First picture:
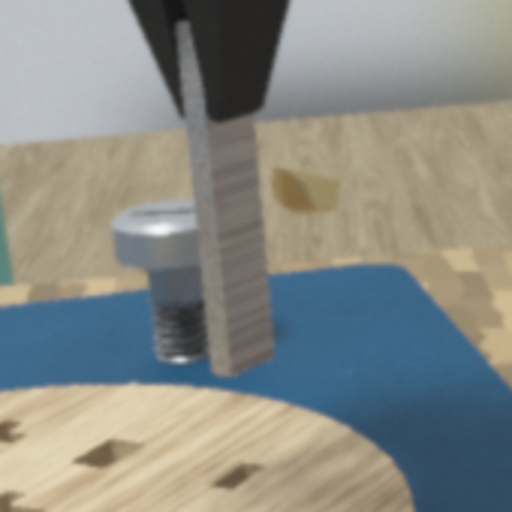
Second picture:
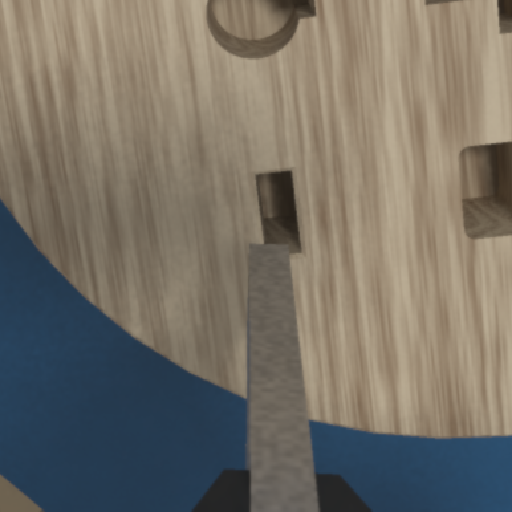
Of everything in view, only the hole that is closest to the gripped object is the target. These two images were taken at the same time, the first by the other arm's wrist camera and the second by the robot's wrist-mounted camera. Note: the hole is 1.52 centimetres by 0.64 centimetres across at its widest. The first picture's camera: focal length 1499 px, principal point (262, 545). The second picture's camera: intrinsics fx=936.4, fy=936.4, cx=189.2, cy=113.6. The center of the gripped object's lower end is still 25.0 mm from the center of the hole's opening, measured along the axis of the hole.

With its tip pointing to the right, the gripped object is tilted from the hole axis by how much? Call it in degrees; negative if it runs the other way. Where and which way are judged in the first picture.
0
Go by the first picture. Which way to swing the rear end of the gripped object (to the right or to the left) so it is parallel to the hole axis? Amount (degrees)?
0 deg
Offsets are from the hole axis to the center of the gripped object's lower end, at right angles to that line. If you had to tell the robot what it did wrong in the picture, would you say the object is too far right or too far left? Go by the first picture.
I'd say it's too far right.
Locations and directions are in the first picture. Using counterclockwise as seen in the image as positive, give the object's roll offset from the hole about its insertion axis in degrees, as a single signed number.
-9
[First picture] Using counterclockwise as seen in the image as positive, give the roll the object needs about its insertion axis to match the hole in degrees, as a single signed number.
9
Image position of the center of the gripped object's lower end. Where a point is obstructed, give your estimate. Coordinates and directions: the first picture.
(243, 366)
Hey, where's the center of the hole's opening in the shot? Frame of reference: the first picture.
(237, 473)
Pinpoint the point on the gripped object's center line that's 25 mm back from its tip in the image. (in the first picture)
(233, 253)
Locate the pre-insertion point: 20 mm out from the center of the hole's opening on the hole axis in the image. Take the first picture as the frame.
(229, 389)
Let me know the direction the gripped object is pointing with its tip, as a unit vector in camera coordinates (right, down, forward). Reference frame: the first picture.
[0.09, 0.90, 0.42]
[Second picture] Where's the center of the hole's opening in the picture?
(278, 215)
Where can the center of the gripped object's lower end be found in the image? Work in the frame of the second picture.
(267, 289)
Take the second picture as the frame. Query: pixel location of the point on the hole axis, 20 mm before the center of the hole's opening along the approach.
(283, 259)
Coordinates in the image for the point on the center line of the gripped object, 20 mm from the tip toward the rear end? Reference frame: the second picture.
(270, 354)
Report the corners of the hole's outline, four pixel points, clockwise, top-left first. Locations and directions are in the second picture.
(254, 175), (292, 171), (302, 254), (265, 258)
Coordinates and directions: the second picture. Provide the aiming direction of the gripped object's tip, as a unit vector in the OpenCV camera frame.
[0.06, -0.23, 0.97]
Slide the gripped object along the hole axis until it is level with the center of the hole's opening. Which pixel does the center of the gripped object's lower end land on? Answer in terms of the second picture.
(264, 229)
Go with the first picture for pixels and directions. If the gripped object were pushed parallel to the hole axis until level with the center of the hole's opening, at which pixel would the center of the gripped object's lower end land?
(253, 471)
